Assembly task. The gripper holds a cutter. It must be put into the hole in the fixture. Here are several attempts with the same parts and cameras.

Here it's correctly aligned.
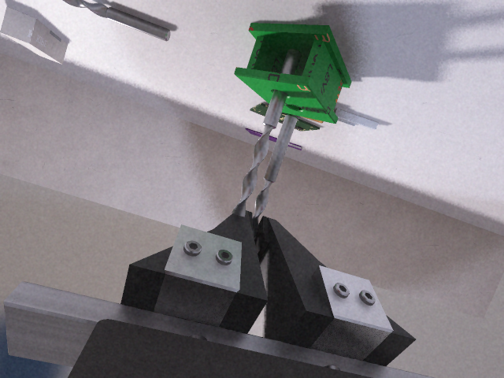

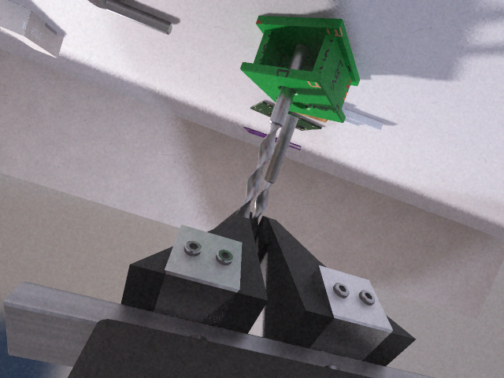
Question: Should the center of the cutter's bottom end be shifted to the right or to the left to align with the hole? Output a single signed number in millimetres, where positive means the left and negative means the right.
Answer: -2

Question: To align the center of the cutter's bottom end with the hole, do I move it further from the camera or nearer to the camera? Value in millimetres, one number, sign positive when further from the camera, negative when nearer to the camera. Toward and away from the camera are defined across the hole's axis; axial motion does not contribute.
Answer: 0

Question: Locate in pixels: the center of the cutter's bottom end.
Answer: [292, 115]

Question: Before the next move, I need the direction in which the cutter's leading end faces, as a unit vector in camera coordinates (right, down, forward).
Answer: [0.33, -0.93, -0.16]

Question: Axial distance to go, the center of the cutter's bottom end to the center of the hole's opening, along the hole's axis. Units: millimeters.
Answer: 5 mm

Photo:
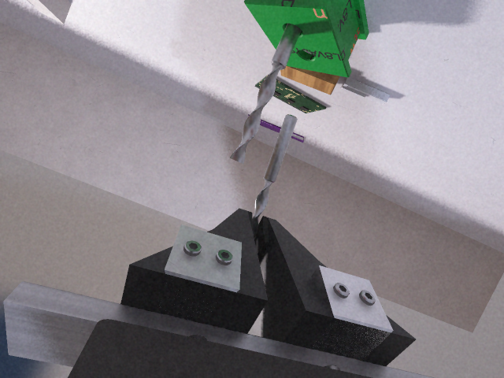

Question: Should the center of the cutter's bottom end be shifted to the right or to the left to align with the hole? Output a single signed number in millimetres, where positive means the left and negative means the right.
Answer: 5

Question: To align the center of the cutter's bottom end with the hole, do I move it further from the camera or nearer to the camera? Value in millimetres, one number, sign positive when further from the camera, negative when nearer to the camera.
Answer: -8

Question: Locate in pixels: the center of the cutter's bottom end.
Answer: [291, 116]

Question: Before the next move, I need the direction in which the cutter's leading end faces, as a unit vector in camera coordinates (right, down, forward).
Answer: [0.33, -0.94, -0.08]

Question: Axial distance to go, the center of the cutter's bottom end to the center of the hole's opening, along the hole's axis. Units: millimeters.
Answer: 22 mm

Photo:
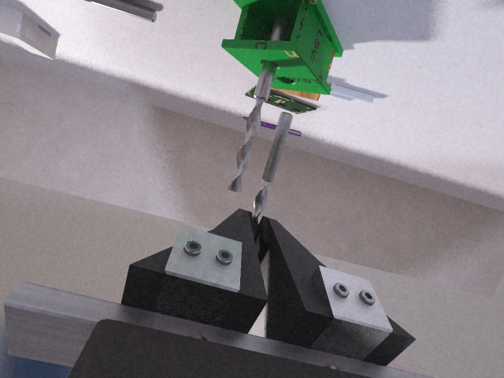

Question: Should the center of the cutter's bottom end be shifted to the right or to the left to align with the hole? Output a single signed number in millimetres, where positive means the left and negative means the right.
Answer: 4

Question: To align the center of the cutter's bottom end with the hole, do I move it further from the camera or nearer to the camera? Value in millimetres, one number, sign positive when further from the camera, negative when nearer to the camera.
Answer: 2

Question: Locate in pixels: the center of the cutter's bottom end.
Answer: [287, 113]

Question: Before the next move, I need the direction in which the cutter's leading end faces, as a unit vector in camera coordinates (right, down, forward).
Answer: [0.28, -0.95, -0.15]

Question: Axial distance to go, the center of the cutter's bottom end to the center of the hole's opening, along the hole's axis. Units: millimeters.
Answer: 13 mm

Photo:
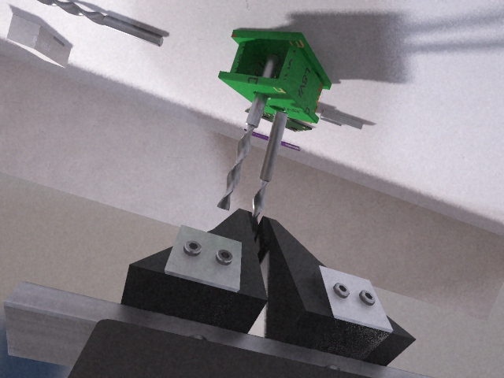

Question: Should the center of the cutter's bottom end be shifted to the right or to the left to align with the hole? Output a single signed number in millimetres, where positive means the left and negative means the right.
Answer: 2

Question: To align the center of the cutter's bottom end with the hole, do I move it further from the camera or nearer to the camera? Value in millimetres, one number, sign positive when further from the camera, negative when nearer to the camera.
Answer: 12

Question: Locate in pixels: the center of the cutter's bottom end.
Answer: [282, 111]

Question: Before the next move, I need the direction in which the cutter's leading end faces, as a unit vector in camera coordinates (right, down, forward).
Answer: [0.24, -0.96, -0.17]

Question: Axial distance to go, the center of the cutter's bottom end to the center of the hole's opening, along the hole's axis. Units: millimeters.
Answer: 3 mm

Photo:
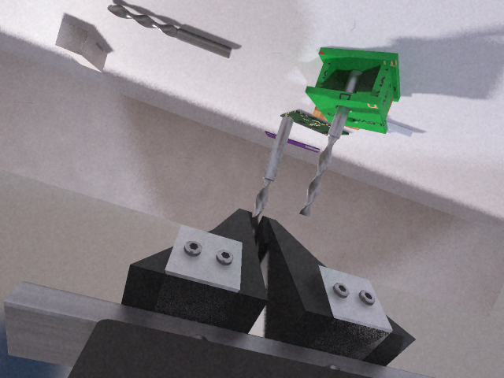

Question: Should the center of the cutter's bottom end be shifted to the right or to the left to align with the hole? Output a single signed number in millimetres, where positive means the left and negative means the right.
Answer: -27

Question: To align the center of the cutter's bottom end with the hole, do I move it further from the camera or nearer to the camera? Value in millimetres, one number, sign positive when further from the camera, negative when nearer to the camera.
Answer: 13

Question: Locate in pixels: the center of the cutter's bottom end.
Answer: [288, 118]

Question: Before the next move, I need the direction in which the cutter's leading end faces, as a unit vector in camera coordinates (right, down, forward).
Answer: [0.31, -0.95, 0.04]

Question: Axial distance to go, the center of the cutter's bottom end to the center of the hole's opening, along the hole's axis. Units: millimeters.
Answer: 11 mm

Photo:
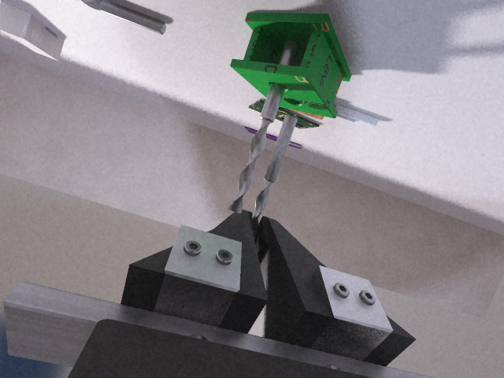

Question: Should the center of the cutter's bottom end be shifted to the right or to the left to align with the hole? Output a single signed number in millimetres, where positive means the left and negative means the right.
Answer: 2

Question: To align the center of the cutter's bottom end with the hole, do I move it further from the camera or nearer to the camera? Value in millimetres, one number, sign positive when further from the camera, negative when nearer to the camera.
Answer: -3

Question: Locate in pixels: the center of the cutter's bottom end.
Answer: [291, 116]

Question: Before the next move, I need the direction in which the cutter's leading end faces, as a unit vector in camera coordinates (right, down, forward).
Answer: [0.33, -0.94, -0.08]

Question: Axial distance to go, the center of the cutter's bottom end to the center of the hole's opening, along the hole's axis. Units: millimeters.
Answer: 5 mm
